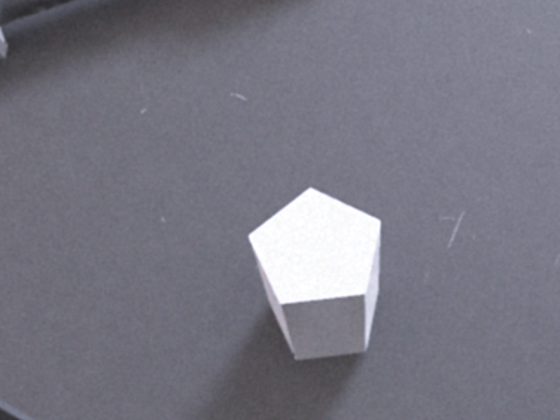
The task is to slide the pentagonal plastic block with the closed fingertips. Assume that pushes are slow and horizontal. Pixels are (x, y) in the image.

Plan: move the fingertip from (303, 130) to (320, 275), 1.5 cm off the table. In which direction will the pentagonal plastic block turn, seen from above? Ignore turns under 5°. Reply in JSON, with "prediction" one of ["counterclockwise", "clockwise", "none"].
{"prediction": "none"}
